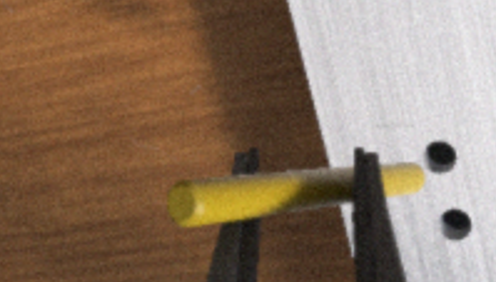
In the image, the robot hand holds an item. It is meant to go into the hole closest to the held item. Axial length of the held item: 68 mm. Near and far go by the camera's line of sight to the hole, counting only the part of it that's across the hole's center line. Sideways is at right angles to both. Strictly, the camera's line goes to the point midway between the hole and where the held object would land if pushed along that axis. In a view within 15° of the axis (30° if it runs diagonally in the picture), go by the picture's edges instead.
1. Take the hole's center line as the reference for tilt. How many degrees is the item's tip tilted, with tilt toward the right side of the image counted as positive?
20.3°

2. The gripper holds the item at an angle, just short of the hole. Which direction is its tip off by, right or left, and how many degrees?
Right, 20.3 degrees

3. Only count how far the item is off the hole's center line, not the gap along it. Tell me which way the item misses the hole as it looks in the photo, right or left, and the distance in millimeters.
Left, 3 millimeters

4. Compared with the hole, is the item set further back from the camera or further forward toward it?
Further forward

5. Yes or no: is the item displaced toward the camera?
Yes

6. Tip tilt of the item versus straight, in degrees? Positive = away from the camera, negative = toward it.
+4.6°
